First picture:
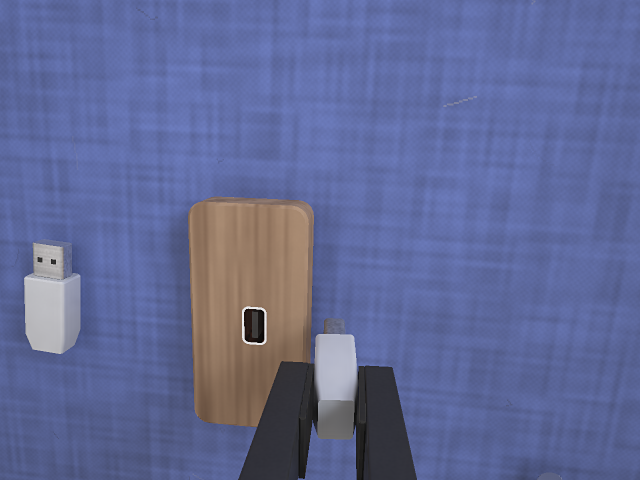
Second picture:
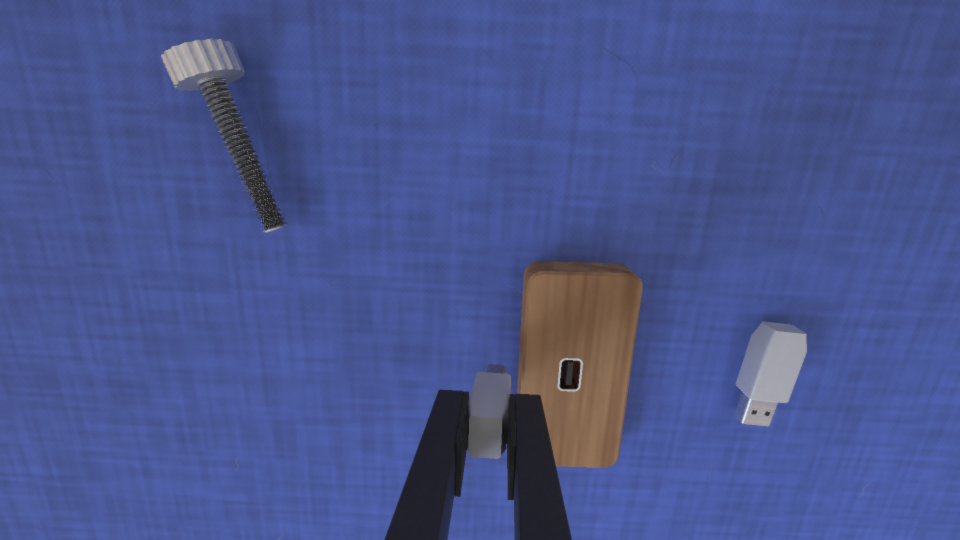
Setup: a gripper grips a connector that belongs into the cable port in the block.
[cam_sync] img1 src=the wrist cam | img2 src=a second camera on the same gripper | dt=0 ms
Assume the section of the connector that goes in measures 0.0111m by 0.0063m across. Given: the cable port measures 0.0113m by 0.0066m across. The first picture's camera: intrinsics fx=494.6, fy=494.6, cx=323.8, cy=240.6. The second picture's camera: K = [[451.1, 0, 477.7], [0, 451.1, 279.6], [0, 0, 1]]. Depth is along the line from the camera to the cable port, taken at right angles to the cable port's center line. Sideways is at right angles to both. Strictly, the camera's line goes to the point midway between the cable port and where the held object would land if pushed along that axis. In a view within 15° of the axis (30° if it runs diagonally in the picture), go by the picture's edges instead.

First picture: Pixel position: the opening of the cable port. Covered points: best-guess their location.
(254, 325)

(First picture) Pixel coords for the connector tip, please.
(333, 333)

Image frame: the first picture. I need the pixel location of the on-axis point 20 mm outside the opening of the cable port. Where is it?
(236, 353)

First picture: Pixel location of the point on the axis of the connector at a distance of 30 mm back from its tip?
(335, 397)

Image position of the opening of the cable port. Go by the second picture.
(570, 374)

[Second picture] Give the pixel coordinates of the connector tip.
(495, 379)

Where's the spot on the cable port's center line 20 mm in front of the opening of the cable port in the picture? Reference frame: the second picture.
(582, 408)

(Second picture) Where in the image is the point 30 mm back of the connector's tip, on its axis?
(487, 422)

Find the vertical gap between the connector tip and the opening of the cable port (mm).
3.3 mm

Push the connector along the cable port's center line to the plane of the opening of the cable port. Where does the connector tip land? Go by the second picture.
(495, 374)

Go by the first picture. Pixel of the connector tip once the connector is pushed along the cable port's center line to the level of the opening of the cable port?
(334, 329)

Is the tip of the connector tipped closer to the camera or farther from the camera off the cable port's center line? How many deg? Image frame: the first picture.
closer, 5.1 degrees

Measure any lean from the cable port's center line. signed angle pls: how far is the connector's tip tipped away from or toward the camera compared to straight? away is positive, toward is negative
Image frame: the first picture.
-5.1°

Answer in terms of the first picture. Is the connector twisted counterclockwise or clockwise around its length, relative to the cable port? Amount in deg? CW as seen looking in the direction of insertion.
0.0 degrees

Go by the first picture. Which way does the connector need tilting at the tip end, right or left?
Right

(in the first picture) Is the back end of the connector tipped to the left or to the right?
right
